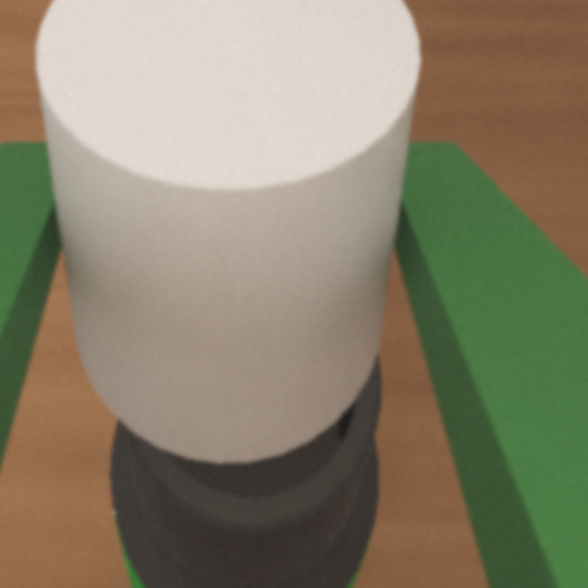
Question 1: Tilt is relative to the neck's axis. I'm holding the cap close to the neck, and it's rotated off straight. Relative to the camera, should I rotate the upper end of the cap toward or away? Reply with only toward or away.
toward
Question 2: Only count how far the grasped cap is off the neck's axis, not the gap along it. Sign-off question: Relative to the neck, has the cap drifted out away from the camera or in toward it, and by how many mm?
Out away from the camera, 3.2 mm
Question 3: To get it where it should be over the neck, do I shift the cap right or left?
right
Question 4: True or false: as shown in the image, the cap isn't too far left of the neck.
False
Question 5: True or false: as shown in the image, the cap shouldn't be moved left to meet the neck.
True
